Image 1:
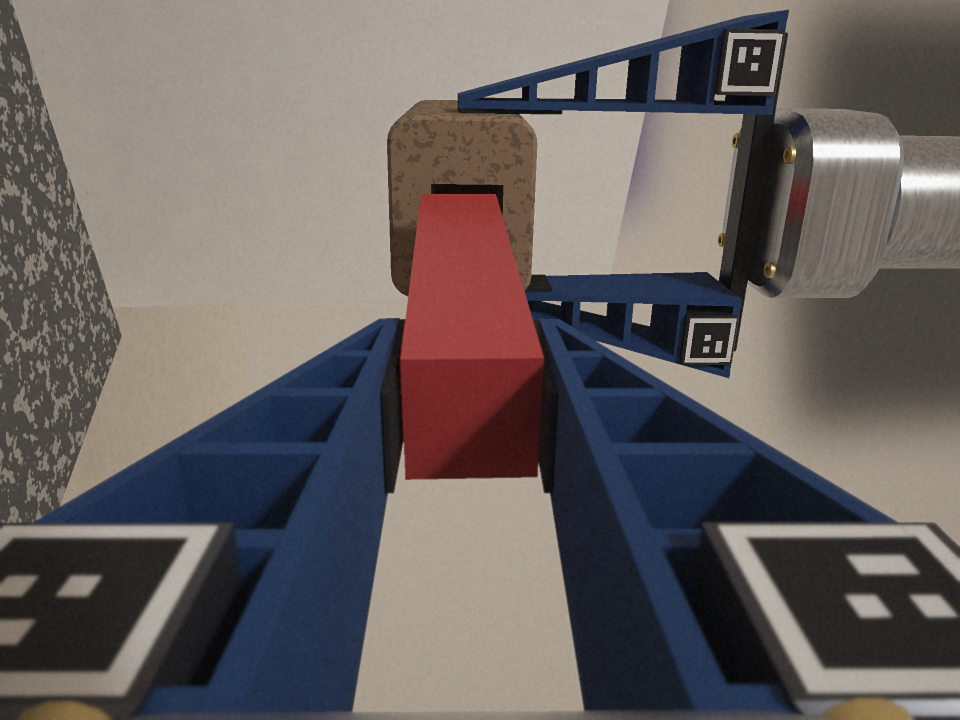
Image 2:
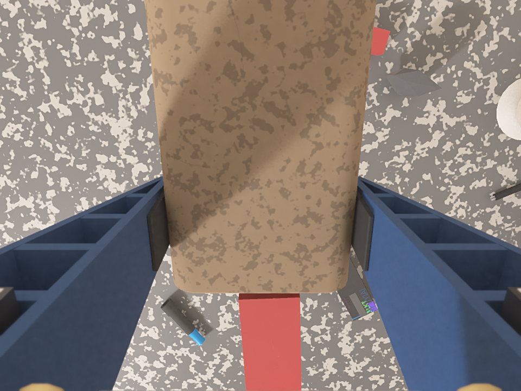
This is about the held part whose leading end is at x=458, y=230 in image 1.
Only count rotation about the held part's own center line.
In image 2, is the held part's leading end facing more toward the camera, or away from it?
toward
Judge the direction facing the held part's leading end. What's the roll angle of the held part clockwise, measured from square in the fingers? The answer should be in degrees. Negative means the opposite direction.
0
